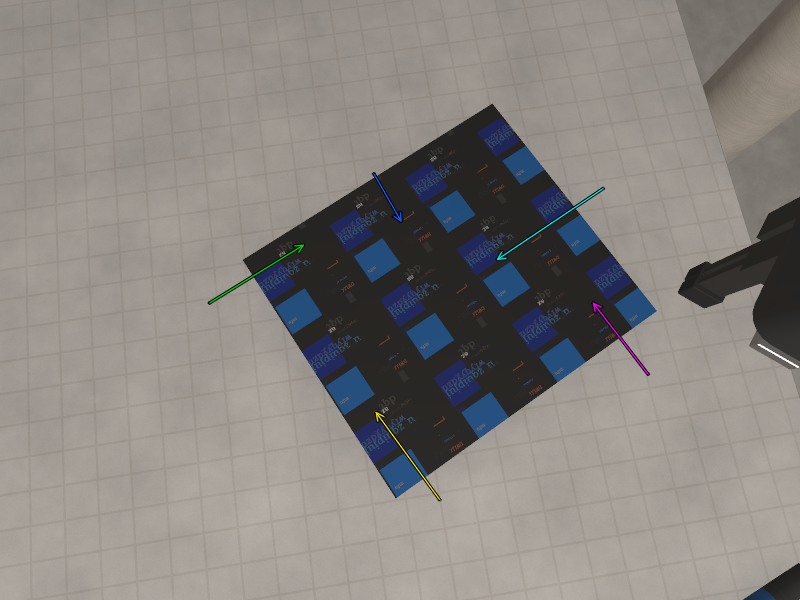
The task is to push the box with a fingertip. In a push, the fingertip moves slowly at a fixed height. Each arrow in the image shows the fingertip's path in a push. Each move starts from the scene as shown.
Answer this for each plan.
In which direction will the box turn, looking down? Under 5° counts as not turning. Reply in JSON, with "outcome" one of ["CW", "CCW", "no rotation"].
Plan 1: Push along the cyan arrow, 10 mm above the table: {"outcome": "no rotation"}
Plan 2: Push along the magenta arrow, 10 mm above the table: {"outcome": "CCW"}
